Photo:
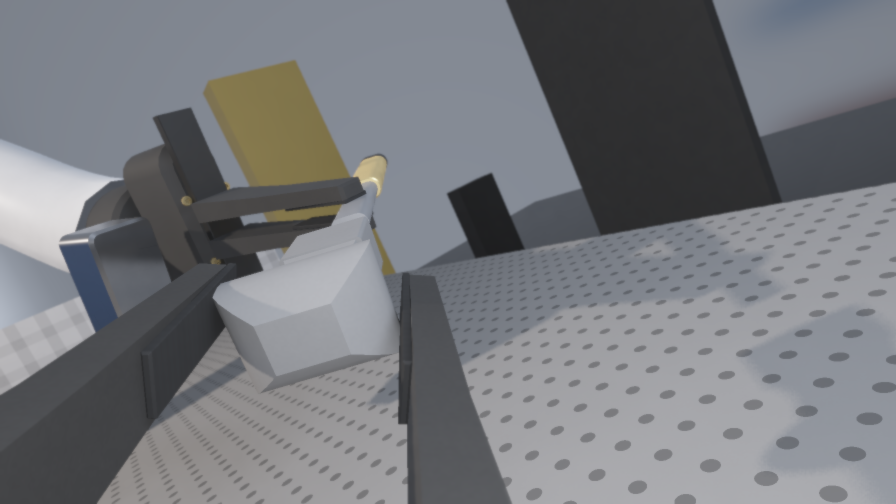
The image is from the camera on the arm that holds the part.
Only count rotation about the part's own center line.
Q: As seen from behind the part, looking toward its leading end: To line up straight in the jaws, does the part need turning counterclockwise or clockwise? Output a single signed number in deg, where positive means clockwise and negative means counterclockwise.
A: +21
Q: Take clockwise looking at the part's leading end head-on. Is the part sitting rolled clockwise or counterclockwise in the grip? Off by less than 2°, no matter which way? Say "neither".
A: clockwise
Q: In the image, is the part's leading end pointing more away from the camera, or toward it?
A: away
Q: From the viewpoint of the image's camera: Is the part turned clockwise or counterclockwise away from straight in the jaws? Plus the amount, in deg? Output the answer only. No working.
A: counterclockwise, 21°
